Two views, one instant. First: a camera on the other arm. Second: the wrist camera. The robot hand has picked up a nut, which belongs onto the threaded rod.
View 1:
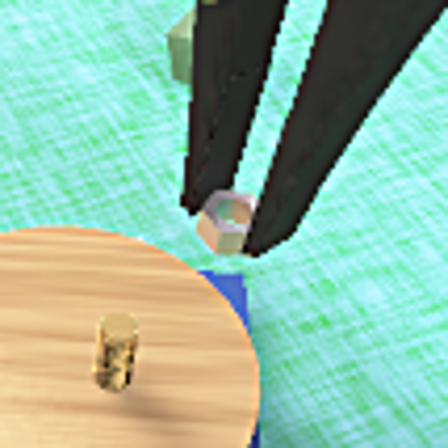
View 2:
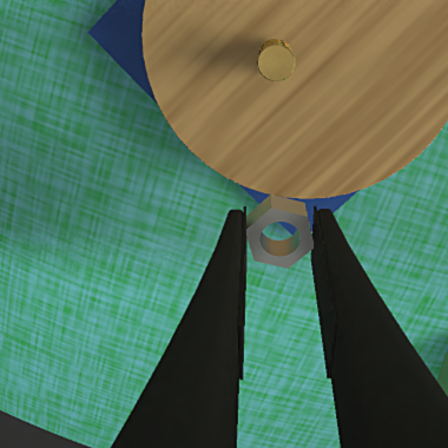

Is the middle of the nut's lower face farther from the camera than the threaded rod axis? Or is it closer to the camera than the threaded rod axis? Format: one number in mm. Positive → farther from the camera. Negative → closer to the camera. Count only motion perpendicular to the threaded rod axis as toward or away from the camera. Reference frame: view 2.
43.0

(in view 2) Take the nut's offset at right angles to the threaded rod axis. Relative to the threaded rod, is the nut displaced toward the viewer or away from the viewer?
Away from the viewer

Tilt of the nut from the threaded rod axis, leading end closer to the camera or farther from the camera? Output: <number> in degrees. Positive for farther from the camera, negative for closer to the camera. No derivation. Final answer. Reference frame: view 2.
-3.1

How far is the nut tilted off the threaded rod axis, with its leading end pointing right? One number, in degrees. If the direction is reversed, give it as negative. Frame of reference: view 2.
-1.1
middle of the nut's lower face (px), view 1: (230, 235)
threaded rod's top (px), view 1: (119, 325)
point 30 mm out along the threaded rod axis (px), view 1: (131, 244)
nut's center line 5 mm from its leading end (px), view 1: (233, 221)
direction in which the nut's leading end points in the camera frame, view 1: [-0.02, 0.71, 0.70]
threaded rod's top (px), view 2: (276, 62)
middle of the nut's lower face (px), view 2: (279, 224)
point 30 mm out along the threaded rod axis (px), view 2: (277, 79)
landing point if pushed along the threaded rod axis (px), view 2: (278, 220)
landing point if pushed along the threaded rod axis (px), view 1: (229, 240)
